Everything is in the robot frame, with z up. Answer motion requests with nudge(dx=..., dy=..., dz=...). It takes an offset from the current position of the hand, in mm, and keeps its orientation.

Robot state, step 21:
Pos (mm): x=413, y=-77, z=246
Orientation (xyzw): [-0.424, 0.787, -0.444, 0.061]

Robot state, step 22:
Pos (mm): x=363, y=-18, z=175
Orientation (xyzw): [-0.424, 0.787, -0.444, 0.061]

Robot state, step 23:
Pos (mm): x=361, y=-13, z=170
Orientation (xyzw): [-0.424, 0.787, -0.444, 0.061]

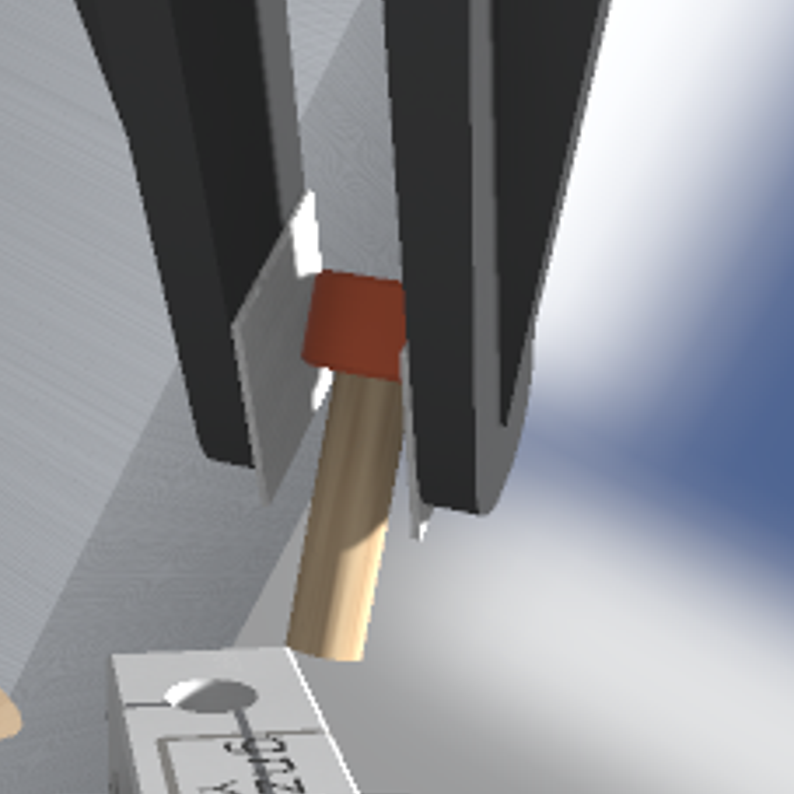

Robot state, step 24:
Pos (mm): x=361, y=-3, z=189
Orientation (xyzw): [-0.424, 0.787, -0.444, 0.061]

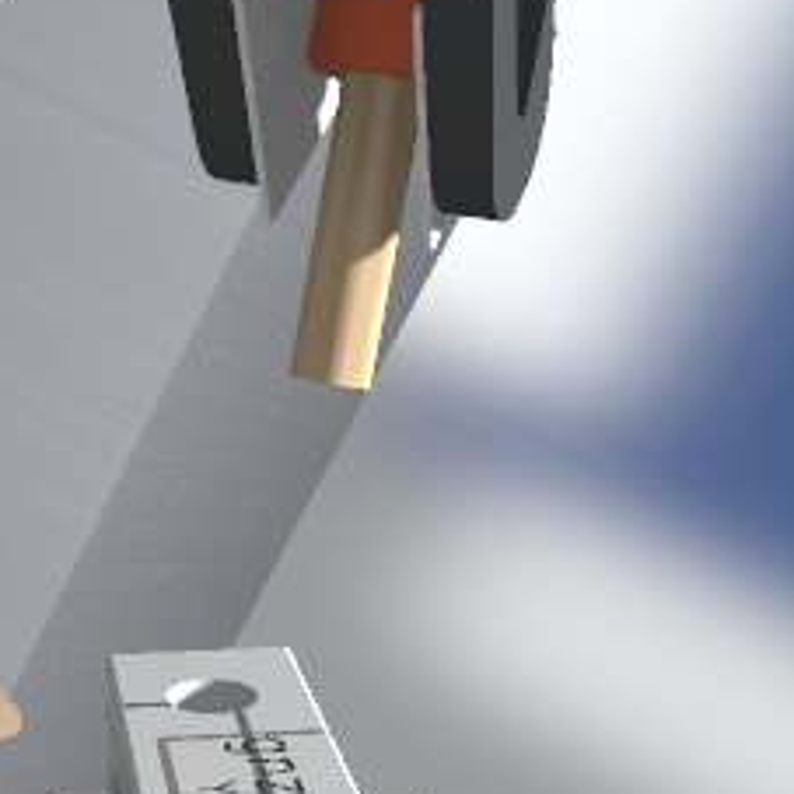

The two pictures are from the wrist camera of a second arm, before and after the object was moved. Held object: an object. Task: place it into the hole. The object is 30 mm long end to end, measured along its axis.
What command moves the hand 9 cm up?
nudge(dx=0, dy=0, dz=90)
